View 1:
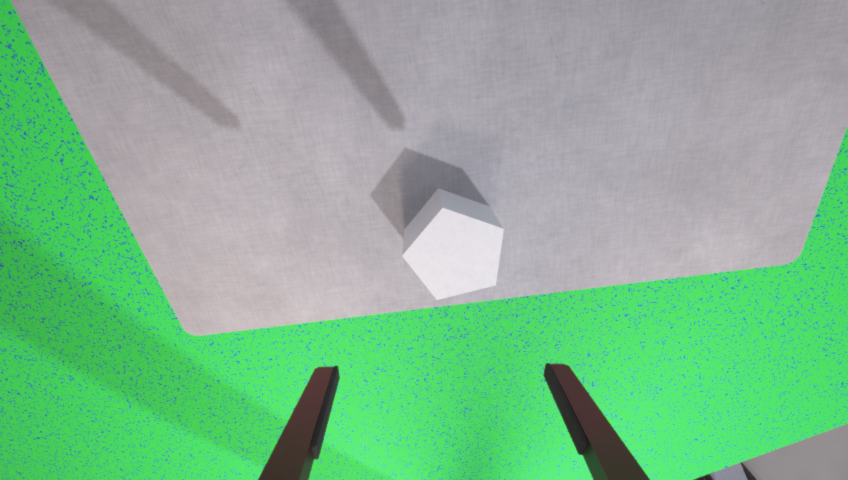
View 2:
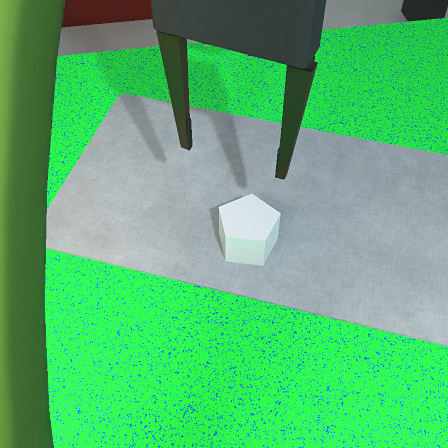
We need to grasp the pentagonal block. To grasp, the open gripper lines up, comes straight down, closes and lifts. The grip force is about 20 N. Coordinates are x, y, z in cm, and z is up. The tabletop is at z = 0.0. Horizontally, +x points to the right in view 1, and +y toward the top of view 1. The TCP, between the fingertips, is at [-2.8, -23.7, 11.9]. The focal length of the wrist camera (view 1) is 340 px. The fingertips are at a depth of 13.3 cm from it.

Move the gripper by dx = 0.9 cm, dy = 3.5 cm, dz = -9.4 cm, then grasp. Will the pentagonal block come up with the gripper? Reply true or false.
false
